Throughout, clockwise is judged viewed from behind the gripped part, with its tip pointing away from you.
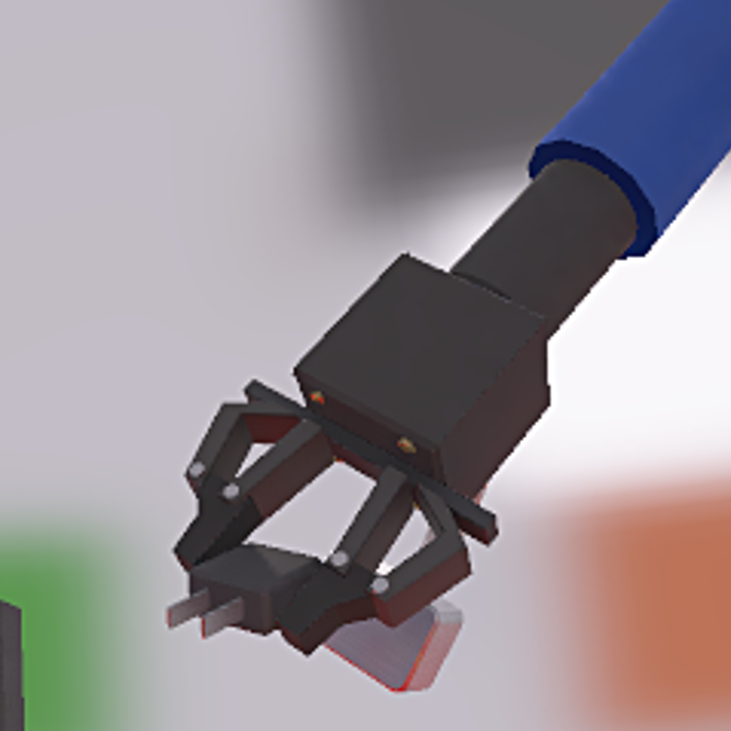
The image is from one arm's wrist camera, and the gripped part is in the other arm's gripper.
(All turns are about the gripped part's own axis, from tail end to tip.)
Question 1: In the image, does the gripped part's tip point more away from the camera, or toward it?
toward
